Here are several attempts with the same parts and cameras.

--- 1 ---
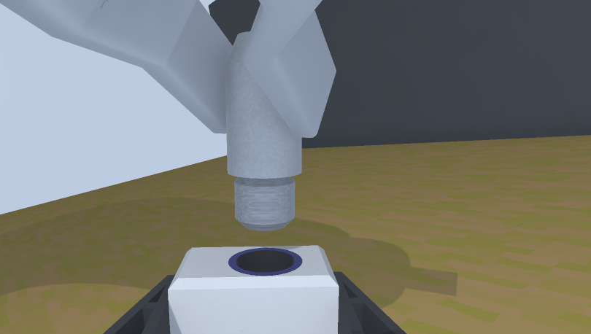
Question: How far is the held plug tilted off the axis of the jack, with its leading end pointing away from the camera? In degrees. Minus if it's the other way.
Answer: 0

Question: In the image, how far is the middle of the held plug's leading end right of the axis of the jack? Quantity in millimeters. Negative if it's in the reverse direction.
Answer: 0.0
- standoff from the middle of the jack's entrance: 9.9 mm

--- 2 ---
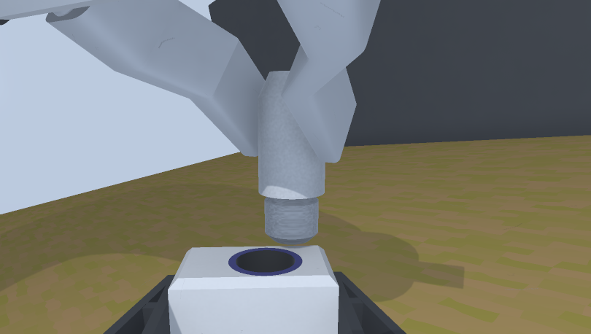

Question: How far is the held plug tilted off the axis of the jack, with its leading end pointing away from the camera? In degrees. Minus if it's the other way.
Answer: 0

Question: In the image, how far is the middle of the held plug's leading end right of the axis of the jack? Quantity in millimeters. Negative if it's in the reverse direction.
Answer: 7.2
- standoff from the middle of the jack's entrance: 2.1 mm
